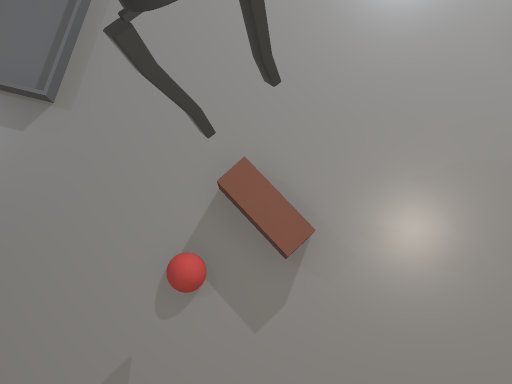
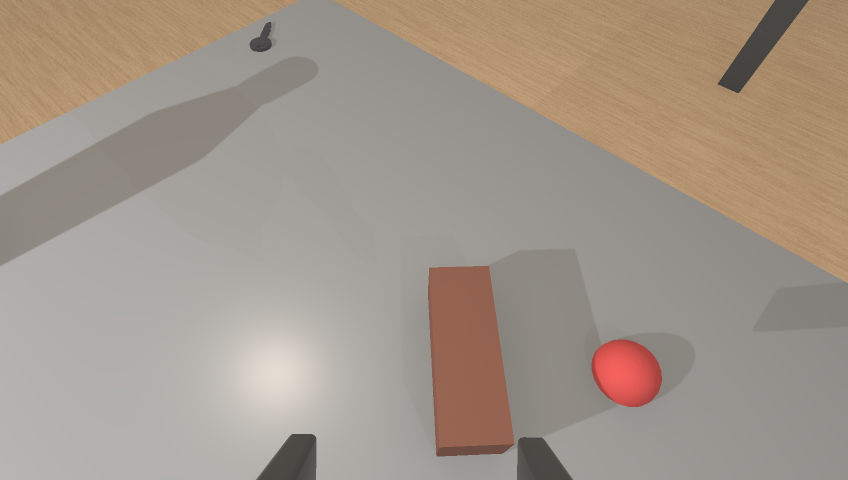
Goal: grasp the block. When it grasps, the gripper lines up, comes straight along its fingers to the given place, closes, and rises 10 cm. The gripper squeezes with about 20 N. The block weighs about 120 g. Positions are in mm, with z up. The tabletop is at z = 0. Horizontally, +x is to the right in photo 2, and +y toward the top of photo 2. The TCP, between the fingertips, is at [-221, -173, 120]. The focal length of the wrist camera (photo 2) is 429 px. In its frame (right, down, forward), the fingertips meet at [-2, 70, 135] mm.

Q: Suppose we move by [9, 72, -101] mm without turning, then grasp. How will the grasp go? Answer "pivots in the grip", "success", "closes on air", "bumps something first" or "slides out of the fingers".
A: bumps something first

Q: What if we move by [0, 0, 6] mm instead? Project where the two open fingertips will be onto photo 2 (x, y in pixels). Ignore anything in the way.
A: [312, 459] and [521, 462]

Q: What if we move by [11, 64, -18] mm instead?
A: [371, 300] and [517, 302]

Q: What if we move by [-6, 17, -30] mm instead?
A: [322, 421] and [483, 424]
